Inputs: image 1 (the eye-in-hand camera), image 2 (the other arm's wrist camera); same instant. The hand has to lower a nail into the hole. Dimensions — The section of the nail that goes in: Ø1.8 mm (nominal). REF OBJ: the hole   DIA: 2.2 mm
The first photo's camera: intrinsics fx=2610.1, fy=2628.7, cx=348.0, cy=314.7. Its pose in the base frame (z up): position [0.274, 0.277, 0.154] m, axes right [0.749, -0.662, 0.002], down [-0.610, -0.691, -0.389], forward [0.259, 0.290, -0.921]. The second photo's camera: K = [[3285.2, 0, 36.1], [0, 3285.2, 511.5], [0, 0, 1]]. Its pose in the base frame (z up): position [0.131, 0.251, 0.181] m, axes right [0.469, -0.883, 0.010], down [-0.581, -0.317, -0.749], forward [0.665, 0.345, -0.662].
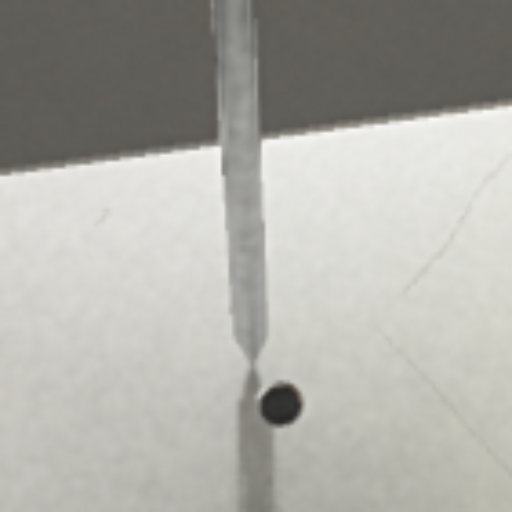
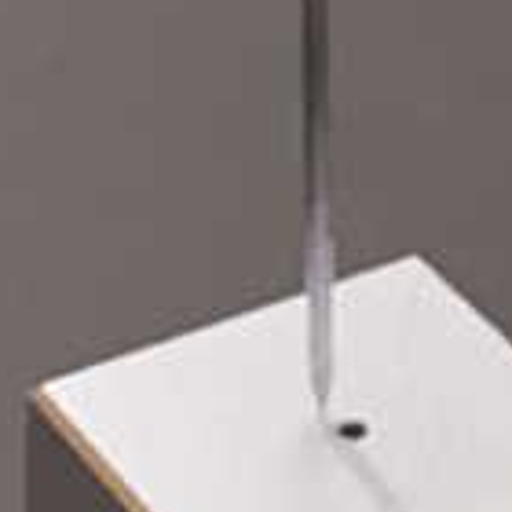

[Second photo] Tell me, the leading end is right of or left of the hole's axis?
Left

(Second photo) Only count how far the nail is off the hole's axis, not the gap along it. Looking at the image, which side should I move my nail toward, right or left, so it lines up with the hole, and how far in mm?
Right, 2.3 mm

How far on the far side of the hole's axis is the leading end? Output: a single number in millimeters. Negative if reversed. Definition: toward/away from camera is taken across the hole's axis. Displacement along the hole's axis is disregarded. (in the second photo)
1.3

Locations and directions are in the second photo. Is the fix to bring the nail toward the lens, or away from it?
Toward the lens, 1.3 mm.

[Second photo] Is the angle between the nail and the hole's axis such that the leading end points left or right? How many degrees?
Right, 5°

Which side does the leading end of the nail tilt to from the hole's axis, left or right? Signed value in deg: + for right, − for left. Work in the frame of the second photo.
5

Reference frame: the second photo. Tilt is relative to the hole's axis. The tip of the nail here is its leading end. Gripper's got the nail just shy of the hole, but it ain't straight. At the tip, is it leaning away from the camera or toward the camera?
Toward

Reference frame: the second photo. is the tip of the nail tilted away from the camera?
no
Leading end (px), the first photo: (252, 362)
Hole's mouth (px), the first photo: (279, 404)
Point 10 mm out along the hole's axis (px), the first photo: (275, 328)
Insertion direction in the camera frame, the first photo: [0.00, 0.39, 0.92]
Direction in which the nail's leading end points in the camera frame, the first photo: [0.00, 0.56, 0.83]
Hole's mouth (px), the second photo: (352, 429)
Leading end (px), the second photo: (322, 413)
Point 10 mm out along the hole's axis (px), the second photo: (362, 320)
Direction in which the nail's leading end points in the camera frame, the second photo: [0.06, 0.86, 0.51]
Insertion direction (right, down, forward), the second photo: [-0.01, 0.75, 0.66]
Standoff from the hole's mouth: 0.2 mm
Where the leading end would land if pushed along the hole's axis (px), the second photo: (321, 415)
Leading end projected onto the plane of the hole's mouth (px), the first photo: (252, 364)
